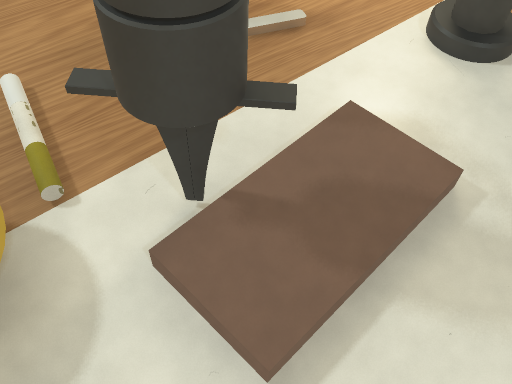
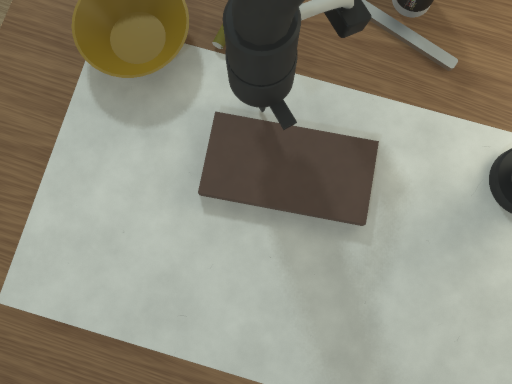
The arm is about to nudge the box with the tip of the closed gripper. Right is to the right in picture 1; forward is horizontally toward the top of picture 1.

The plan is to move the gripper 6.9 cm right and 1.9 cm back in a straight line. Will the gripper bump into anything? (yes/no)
yes
